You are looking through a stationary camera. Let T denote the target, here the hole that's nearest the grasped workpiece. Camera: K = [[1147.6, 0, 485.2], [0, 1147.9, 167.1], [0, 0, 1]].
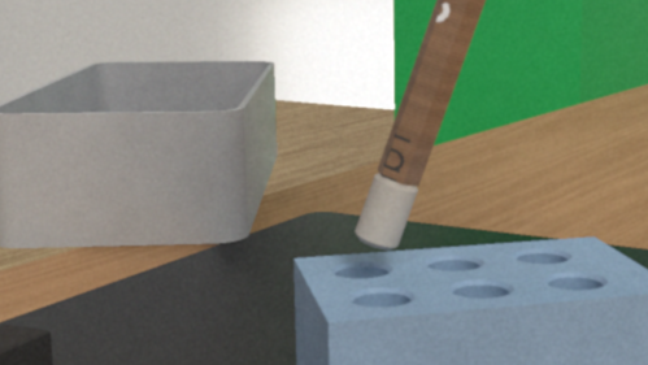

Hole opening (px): (361, 269)
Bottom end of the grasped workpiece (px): (375, 242)
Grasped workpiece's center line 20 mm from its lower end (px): (408, 148)
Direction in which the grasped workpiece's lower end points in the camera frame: [-0.34, 0.92, 0.18]
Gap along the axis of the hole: 5.2 mm
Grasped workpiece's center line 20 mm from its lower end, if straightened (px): (373, 142)
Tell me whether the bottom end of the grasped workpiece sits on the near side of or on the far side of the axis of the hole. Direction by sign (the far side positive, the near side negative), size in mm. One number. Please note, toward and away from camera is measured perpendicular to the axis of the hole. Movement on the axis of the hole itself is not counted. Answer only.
0.9
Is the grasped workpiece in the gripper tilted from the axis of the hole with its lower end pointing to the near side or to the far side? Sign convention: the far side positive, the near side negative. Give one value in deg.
2
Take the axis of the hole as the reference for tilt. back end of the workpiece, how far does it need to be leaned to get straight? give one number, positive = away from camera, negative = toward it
+2°
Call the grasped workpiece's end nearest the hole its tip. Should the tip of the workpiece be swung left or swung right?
It should be swung right.
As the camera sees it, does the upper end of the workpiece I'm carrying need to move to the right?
No
